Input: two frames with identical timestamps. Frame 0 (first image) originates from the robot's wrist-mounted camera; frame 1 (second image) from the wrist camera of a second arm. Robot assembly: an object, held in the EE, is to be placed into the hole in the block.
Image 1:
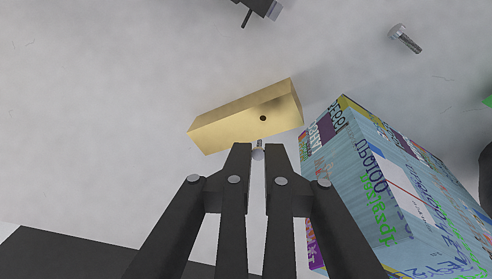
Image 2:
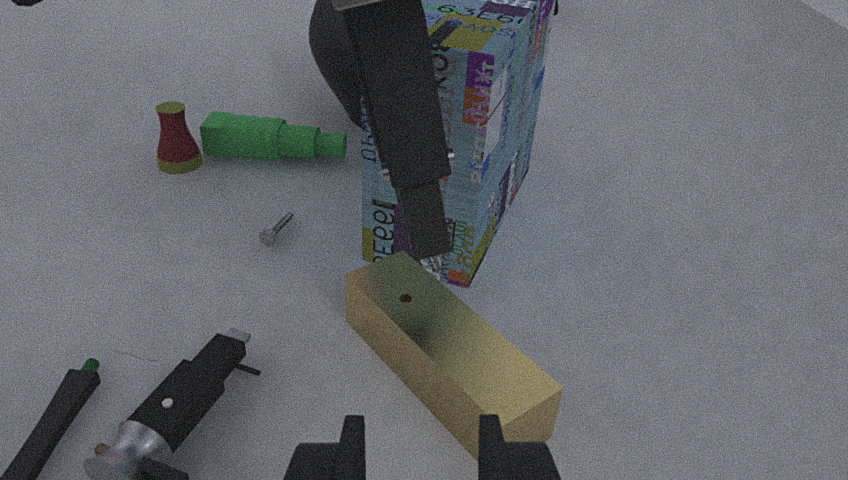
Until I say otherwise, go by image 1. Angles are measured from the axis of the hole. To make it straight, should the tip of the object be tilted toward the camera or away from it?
The tip should be tilted 18° toward the camera.
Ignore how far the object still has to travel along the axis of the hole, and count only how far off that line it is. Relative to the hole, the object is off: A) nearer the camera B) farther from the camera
B
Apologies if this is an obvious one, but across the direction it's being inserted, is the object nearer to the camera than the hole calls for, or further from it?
further
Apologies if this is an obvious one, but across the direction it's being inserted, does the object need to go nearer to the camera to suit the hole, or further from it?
nearer
